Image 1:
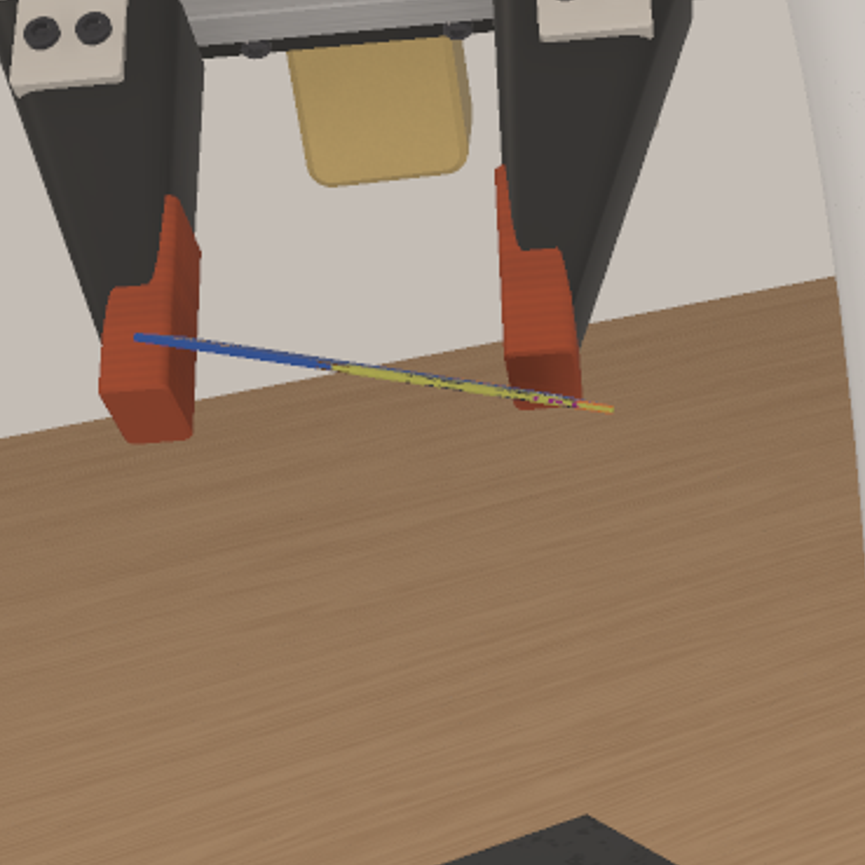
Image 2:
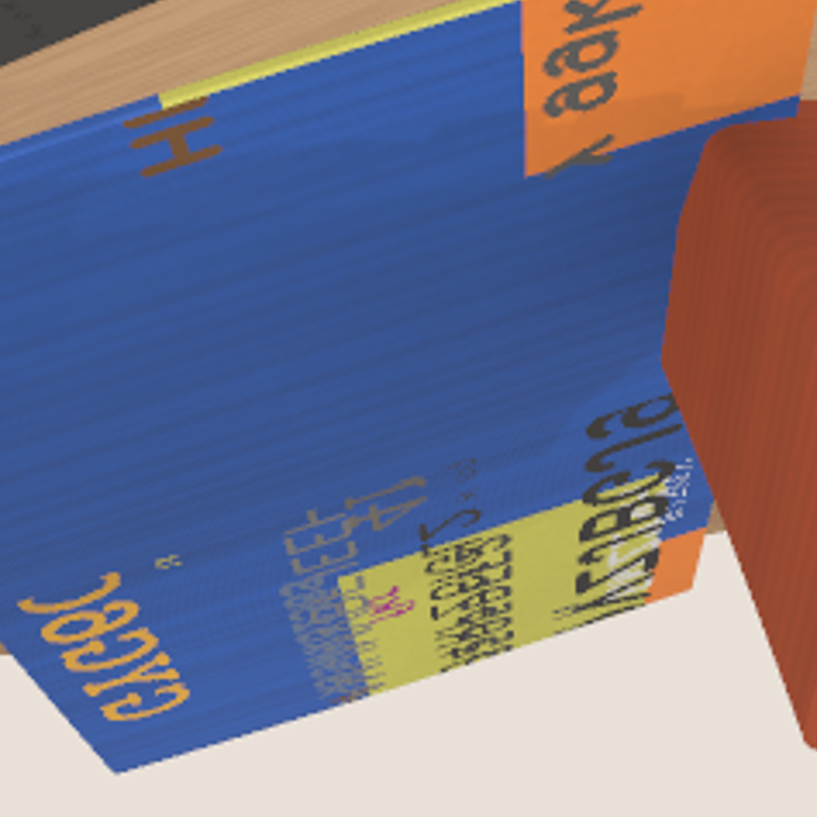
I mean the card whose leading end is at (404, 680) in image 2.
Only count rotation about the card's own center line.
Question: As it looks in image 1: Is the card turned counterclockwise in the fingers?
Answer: no
